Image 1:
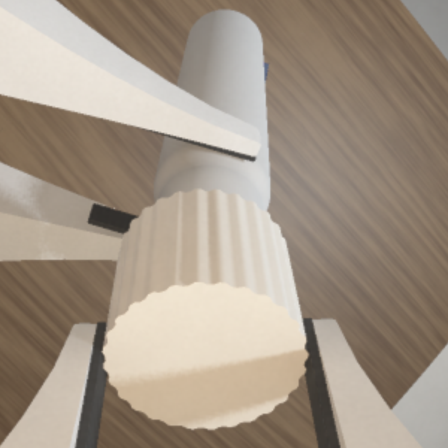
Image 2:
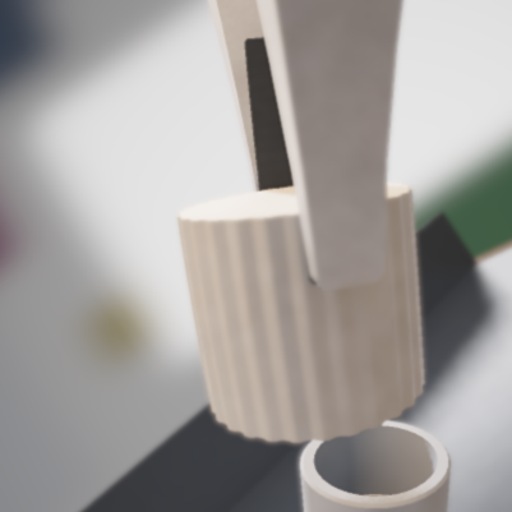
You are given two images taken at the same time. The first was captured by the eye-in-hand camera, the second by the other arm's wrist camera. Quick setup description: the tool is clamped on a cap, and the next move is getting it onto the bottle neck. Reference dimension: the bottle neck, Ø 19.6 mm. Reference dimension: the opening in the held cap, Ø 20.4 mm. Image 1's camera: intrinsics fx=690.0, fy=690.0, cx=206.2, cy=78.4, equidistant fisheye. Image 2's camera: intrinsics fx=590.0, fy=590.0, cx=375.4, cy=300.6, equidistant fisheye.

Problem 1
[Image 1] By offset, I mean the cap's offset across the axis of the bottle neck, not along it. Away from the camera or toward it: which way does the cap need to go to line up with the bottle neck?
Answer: away

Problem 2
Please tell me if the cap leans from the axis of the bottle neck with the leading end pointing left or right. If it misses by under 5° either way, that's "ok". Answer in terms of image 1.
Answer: ok

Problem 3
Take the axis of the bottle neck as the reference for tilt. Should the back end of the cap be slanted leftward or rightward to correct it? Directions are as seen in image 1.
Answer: It should be slanted leftward.

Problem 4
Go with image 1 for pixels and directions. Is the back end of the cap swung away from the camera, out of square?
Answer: No

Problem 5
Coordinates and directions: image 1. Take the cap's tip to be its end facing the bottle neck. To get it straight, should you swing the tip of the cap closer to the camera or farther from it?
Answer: closer
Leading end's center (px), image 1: (203, 262)
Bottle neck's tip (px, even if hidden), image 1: (206, 253)
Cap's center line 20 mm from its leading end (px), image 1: (205, 351)
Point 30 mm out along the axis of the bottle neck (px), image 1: (194, 385)
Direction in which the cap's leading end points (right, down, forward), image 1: [-0.02, -0.33, 0.94]
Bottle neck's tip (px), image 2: (375, 457)
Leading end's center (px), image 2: (317, 387)
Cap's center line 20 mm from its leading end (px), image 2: (296, 218)
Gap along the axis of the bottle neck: 12 mm
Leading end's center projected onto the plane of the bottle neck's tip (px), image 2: (321, 466)
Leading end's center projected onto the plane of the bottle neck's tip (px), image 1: (207, 218)
